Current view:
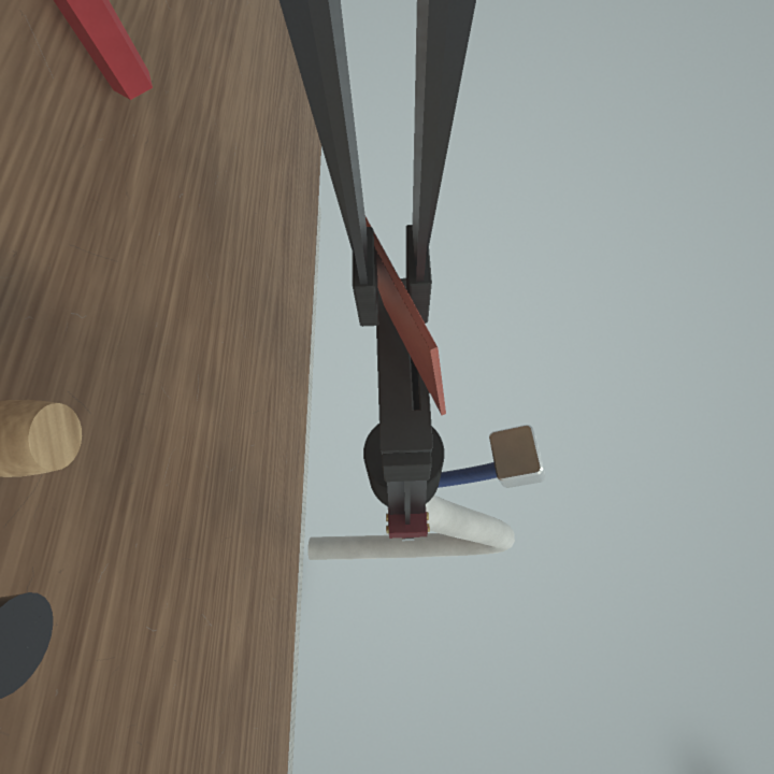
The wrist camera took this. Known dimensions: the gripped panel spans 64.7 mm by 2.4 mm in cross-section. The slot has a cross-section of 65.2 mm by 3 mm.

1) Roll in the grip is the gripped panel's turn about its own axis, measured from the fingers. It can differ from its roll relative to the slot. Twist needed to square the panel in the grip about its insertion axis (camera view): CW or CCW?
CW
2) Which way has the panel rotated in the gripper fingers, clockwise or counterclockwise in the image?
Counterclockwise
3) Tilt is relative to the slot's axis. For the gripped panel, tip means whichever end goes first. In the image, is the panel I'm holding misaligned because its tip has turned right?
Yes
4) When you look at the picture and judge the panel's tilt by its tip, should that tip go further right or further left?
The tip should go further left.
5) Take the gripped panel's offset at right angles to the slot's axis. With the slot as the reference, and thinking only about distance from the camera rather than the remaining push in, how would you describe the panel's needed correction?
Further from the camera
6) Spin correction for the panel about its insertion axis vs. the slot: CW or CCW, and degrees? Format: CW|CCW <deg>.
CW 22
